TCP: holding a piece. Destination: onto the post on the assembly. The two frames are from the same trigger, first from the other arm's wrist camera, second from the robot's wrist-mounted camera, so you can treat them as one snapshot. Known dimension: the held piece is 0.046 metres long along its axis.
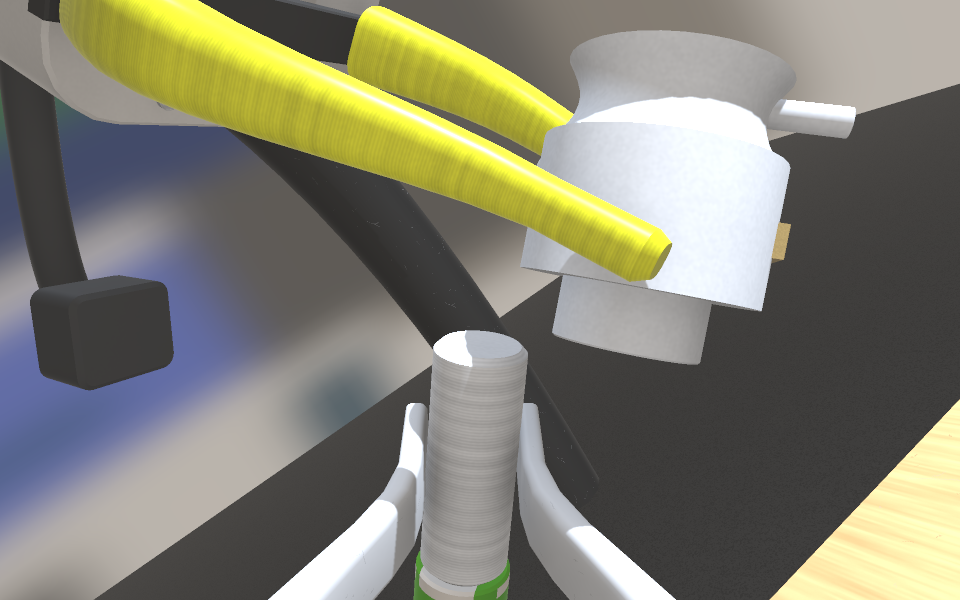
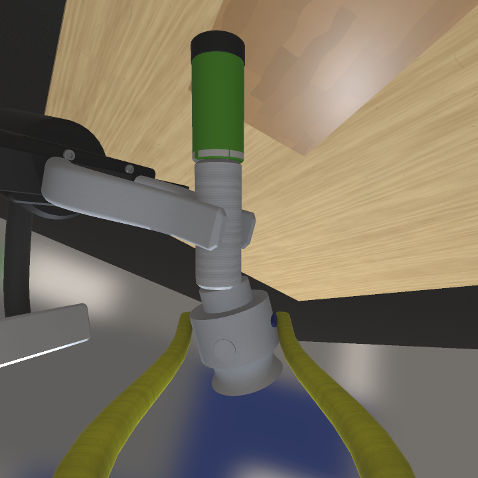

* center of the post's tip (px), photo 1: (481, 343)
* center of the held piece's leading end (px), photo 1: (624, 348)
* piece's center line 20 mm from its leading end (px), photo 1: (646, 231)
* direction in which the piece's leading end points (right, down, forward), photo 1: [-0.19, 0.98, 0.03]
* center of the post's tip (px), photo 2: (218, 285)
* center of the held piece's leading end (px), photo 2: (223, 283)
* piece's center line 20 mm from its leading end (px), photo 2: (233, 322)
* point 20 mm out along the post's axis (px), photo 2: (218, 333)
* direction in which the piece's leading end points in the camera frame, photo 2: [-0.25, -0.97, -0.07]
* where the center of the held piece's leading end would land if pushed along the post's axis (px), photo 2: (223, 271)
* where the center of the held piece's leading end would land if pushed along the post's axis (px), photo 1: (619, 379)
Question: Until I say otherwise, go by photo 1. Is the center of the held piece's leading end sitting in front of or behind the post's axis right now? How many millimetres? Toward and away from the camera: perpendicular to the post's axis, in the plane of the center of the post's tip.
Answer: 9.7 mm in front
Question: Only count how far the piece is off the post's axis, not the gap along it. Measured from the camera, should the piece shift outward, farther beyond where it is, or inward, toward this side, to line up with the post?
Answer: Outward
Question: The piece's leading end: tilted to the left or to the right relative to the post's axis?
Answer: left
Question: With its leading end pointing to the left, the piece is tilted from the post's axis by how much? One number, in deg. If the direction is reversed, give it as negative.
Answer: 5
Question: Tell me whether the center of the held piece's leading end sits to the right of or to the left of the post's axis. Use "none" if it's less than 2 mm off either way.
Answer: right
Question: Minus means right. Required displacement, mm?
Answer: 25.1 mm
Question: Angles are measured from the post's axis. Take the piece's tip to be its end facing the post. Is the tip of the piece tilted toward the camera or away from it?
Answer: toward
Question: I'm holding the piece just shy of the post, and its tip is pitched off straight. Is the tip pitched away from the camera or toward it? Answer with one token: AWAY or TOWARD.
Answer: TOWARD
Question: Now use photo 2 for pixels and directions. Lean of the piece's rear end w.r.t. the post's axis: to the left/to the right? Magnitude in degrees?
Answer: 15° right
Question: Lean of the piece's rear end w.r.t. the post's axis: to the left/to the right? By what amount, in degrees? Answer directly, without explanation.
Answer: 15° right
